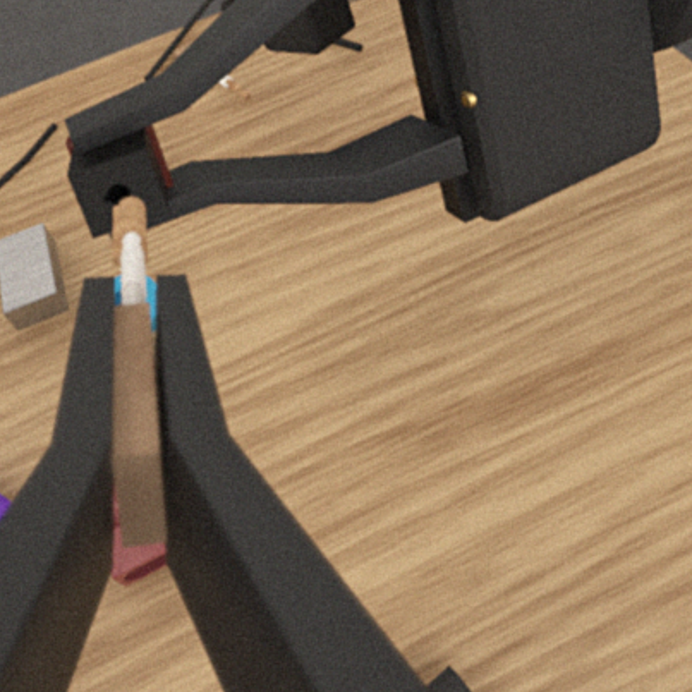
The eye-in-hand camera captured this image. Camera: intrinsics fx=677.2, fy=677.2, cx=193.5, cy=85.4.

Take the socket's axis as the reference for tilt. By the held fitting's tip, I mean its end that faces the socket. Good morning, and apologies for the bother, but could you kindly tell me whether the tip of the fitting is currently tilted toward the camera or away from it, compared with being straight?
Toward
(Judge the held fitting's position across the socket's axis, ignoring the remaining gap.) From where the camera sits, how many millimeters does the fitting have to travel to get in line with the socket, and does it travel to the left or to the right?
2.8 mm, to the left
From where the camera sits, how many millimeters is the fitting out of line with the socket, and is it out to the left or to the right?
2.8 mm, to the right
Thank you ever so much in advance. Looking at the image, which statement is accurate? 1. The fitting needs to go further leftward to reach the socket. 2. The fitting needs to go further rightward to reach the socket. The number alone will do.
1
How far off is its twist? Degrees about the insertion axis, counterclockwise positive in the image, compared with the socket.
-15
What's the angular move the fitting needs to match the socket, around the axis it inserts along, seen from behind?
15 degrees counterclockwise
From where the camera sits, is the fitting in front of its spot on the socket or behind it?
in front
